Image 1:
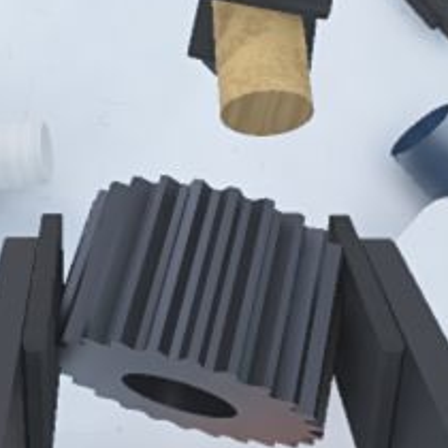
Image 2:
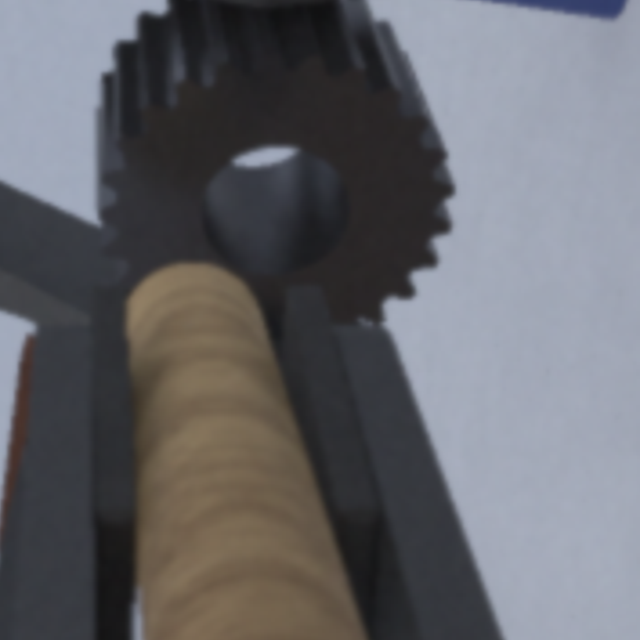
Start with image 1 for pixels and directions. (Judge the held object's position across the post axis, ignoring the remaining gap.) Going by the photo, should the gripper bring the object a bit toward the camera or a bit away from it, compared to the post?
A bit toward the camera, 6.7 mm.
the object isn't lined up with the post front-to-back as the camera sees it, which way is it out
back, away from the camera
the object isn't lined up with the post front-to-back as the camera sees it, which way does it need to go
forward, toward the camera
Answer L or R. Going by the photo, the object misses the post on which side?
L
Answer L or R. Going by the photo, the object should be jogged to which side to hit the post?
R
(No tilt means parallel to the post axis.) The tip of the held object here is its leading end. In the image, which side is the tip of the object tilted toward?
Right
